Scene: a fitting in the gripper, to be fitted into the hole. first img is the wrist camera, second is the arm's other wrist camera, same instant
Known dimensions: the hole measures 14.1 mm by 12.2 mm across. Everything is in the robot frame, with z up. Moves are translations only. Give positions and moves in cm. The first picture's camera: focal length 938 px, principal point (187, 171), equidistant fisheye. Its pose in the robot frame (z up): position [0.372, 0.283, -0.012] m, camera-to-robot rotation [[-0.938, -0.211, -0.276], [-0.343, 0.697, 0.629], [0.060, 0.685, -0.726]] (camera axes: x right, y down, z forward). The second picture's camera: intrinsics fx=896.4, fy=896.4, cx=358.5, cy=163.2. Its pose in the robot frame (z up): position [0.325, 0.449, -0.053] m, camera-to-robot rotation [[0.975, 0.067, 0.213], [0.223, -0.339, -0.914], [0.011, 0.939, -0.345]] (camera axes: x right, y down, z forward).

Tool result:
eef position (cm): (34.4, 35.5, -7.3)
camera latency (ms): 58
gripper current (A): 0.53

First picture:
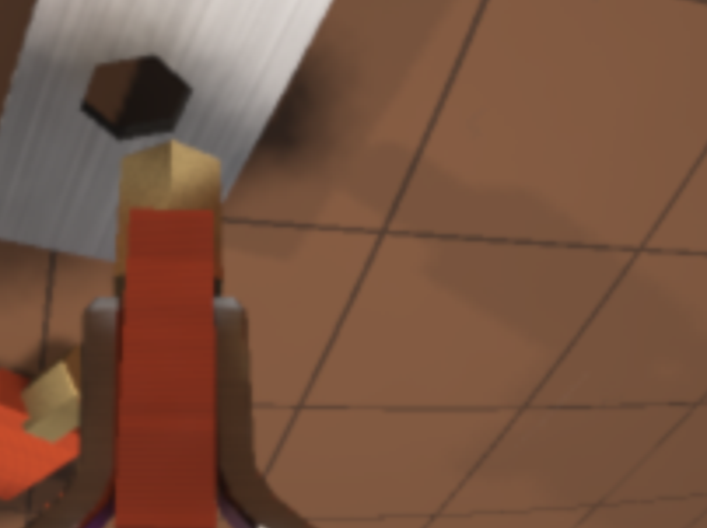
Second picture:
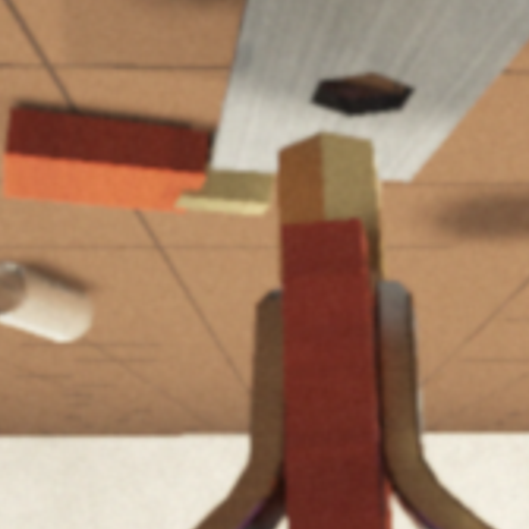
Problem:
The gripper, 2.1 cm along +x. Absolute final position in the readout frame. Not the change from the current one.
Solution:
(36.5, 35.5, -7.3)
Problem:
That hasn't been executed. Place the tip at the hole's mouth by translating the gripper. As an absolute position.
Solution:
(34.9, 35.3, -8.2)
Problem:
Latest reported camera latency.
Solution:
58 ms
